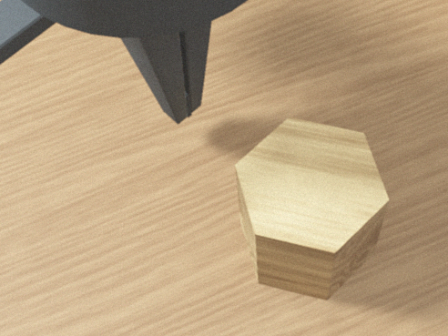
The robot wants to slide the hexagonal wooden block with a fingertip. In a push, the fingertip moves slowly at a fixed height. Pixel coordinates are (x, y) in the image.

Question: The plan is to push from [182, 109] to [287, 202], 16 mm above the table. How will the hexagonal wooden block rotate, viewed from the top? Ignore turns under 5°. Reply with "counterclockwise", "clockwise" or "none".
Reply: none
